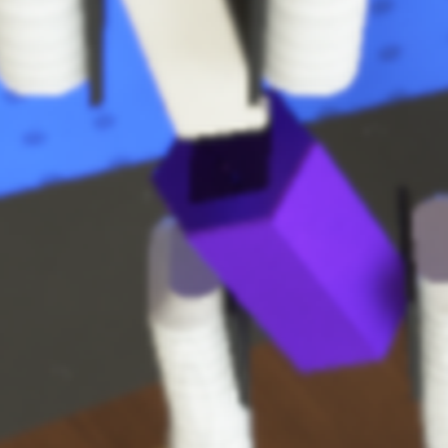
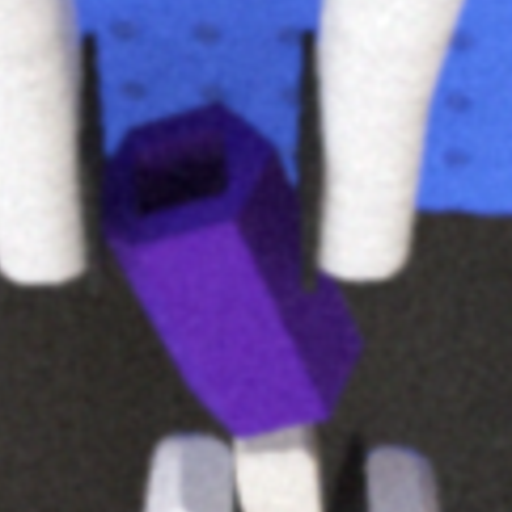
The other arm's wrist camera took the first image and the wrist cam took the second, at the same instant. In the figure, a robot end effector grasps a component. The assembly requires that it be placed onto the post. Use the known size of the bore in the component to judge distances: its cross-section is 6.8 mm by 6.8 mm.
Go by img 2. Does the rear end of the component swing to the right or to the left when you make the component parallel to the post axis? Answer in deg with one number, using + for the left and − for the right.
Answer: -12.0
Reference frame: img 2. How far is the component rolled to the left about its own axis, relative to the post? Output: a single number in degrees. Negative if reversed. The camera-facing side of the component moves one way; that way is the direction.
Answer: -3.2
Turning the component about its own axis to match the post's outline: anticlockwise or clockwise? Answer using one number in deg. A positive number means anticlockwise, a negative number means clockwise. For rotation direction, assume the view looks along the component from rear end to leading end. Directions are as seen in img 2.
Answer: -3.2
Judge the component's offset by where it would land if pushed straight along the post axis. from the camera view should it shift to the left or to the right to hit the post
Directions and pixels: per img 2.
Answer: to the left
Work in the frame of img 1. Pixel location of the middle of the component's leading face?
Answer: (229, 159)
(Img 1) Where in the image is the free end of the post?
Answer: (222, 100)
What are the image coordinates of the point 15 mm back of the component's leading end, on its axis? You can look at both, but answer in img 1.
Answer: (305, 253)
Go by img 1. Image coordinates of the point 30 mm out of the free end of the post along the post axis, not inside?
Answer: (296, 303)
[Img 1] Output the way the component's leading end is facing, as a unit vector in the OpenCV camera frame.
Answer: [-0.43, -0.56, -0.71]
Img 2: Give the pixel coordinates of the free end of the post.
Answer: (272, 429)
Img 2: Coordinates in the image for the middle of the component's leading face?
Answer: (278, 369)
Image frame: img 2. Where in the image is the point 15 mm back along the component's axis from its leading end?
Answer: (216, 247)
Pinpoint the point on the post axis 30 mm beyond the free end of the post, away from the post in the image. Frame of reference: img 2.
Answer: (234, 169)
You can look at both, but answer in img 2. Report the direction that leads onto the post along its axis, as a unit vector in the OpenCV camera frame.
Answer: [0.12, 0.68, 0.72]
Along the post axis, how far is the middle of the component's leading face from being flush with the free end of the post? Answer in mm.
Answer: 7.6 mm
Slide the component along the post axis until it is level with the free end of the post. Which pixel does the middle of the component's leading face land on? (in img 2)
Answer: (286, 427)
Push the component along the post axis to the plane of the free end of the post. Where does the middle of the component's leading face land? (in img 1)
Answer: (208, 101)
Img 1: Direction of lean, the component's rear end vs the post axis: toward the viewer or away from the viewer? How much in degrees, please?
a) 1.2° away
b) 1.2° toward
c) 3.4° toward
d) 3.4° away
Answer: c
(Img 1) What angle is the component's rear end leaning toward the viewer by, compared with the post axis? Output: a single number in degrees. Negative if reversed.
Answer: 3.4
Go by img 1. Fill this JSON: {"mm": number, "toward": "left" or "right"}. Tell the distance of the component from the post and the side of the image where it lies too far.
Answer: {"mm": 1.0, "toward": "left"}
